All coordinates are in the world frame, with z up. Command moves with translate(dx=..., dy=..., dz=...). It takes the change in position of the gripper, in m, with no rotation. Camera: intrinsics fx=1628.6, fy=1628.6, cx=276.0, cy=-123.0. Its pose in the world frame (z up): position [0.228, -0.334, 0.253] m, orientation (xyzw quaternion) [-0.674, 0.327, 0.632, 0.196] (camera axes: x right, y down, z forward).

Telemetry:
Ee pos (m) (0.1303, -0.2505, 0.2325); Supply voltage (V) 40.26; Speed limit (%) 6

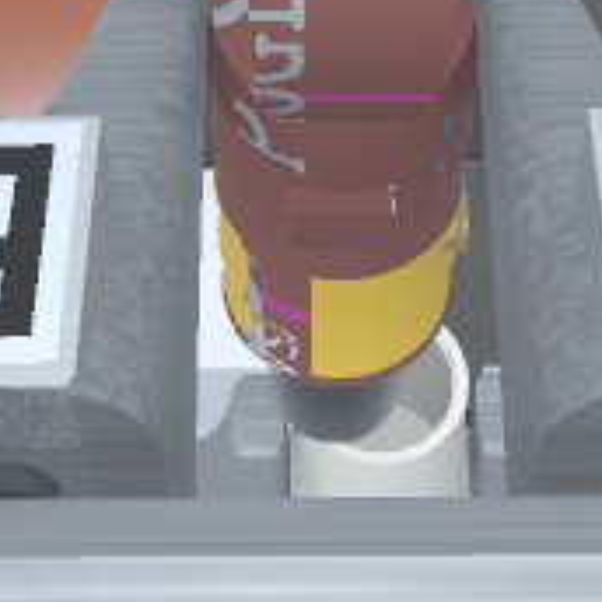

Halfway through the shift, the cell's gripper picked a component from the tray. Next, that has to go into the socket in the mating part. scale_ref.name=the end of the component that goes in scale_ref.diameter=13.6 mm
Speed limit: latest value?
6%
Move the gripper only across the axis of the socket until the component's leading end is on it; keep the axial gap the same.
translate(dx=0.0001, dy=-0.0001, dz=-0.0050)
